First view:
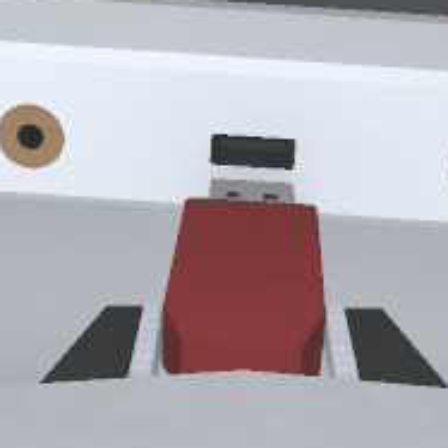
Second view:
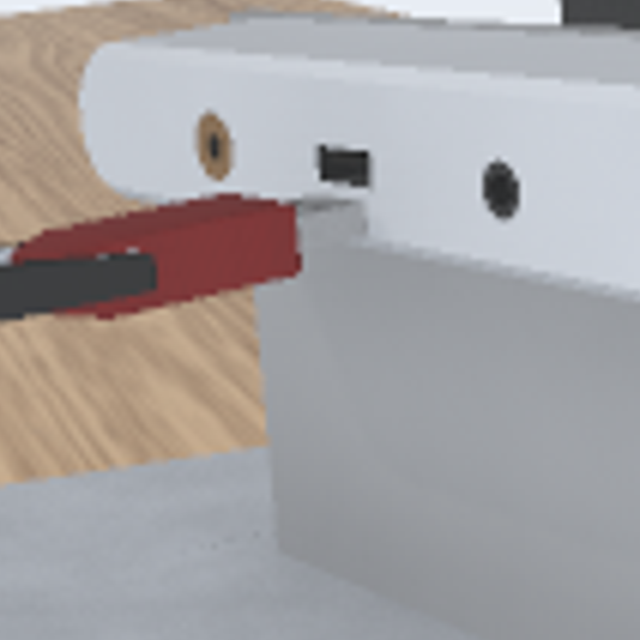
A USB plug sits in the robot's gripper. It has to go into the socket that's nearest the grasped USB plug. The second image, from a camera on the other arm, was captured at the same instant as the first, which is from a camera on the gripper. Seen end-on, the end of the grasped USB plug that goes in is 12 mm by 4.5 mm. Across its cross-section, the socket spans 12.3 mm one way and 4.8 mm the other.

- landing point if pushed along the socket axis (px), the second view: (349, 213)
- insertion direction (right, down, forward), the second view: [0.85, -0.24, 0.47]
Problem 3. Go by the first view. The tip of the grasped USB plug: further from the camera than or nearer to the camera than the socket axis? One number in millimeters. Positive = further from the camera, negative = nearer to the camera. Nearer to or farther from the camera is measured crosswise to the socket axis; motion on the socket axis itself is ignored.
6
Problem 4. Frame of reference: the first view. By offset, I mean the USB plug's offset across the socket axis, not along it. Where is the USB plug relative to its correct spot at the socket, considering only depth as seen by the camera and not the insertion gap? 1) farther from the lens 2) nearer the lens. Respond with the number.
1
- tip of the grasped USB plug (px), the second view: (341, 214)
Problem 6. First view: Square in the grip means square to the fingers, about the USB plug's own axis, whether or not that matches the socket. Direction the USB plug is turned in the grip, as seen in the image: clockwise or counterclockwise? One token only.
clockwise
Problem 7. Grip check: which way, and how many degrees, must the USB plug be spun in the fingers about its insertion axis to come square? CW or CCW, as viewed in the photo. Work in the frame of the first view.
CCW 2.8°
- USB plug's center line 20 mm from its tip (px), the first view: (247, 258)
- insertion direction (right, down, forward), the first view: [0.04, -0.44, 0.90]
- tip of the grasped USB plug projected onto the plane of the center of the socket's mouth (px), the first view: (251, 190)
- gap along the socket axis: 1 mm
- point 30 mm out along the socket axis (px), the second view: (147, 207)
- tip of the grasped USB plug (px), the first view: (251, 194)
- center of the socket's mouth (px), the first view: (252, 151)
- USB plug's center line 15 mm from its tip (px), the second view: (244, 236)
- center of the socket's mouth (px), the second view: (344, 166)
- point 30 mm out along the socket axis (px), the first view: (252, 245)
